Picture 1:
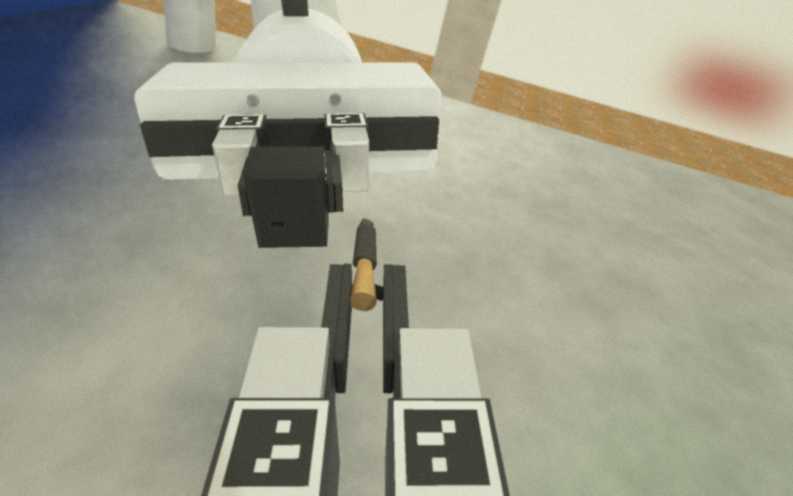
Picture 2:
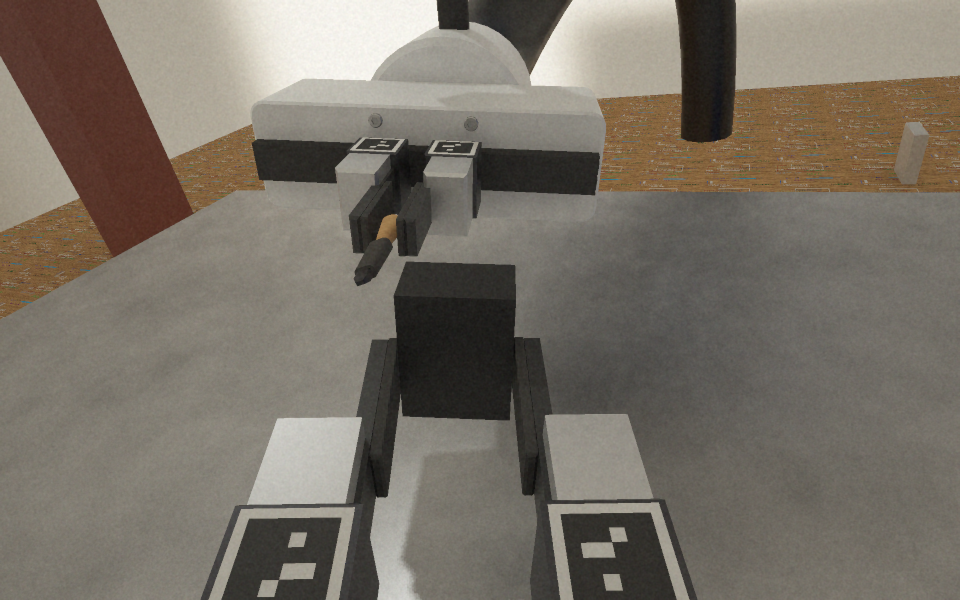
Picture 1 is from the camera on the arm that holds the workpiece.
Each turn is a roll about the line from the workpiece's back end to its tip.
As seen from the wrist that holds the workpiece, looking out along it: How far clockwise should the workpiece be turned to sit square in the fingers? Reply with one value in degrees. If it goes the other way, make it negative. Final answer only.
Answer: -23
